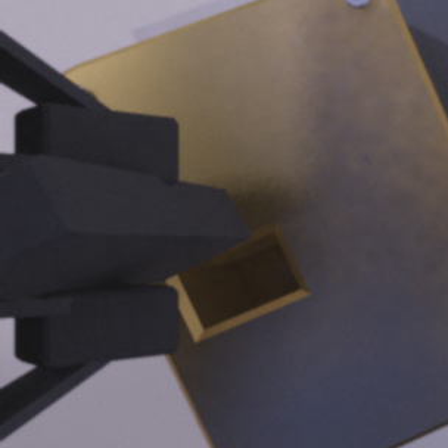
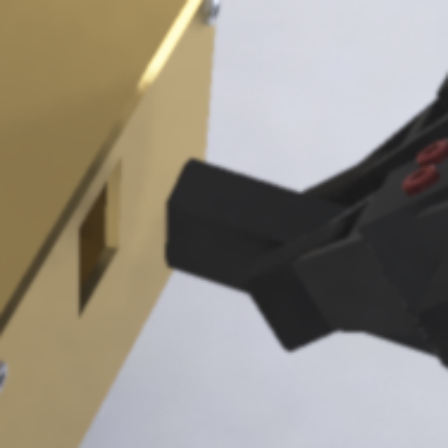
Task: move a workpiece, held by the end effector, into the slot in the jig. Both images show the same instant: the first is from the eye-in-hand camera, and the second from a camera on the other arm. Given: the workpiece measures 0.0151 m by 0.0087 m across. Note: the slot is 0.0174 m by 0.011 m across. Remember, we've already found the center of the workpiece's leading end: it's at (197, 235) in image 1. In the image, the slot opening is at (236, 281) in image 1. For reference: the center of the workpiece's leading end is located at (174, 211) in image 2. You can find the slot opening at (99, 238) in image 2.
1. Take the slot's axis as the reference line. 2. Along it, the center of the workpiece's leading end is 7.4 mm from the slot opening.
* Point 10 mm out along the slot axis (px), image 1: (214, 287)
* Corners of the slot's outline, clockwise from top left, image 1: (172, 272), (271, 232), (298, 290), (200, 331)
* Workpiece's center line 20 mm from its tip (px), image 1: (134, 233)
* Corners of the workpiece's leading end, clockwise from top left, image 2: (184, 163), (182, 219), (164, 258), (165, 202)
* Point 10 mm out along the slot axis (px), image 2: (166, 262)
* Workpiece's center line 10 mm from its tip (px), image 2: (241, 233)
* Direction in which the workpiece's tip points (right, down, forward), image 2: [-0.93, -0.28, 0.24]
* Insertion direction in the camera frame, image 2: [-0.91, -0.30, 0.27]
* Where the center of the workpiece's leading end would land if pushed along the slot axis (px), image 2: (125, 194)
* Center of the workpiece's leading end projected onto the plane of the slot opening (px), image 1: (214, 234)
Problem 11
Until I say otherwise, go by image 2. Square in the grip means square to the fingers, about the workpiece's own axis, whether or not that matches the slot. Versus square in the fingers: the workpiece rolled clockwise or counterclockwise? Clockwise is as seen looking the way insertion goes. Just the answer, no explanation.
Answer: Counterclockwise
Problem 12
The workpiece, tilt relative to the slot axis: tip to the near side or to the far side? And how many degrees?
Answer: 1.4 degrees to the near side
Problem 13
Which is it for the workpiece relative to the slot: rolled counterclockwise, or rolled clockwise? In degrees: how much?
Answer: 4.4 degrees counterclockwise
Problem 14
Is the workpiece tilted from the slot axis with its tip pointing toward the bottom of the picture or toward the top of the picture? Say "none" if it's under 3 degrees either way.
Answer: none
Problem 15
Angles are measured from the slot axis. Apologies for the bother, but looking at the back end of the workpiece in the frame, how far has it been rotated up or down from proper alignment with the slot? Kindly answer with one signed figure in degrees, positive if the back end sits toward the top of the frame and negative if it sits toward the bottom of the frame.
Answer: +1.5°
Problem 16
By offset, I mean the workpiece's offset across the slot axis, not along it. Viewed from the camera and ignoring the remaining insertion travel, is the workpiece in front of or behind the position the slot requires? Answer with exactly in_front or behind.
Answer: behind
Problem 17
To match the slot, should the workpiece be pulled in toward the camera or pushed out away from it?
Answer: Pulled in
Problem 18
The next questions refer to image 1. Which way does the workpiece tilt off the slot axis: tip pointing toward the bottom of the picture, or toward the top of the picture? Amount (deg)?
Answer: 2.1 degrees down
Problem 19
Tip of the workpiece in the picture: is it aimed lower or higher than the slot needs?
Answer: lower
